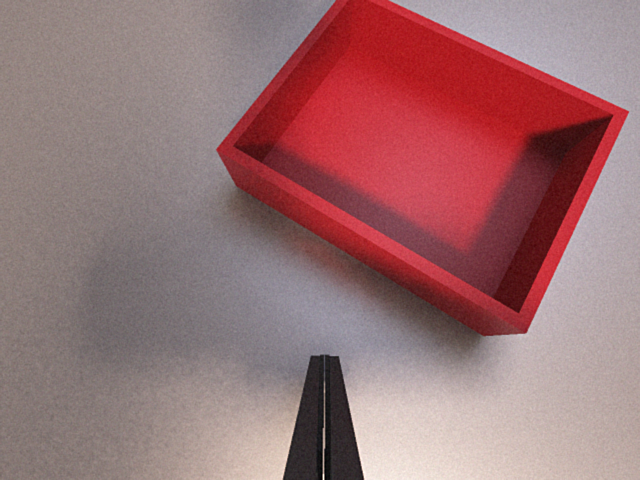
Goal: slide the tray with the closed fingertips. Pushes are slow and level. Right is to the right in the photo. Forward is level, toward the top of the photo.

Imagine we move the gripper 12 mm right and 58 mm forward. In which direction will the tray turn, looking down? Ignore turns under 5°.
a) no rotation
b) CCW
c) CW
c

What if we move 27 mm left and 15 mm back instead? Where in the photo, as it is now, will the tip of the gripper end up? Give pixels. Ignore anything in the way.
(235, 427)

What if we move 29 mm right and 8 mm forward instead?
(415, 346)

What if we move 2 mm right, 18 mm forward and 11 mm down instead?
(328, 319)

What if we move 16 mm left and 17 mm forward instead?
(275, 318)
